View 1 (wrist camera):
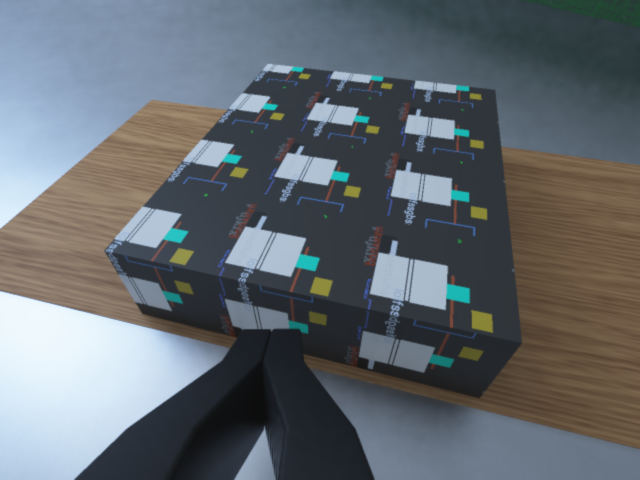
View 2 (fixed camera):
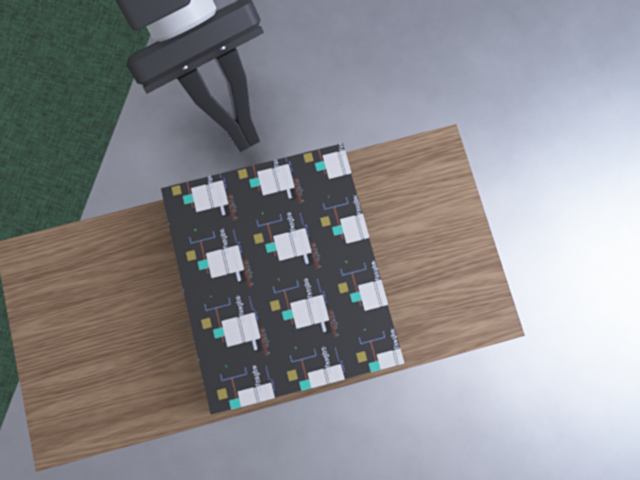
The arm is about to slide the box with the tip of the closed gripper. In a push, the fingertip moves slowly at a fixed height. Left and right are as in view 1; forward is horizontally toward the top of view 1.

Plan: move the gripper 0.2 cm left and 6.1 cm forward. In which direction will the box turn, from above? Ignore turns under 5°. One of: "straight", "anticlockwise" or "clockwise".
clockwise

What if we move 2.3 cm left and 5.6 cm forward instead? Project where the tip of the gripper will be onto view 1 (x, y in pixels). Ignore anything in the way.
(232, 241)

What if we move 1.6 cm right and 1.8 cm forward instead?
(318, 314)

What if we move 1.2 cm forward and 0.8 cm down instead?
(276, 339)

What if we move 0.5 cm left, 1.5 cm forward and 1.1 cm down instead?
(266, 337)
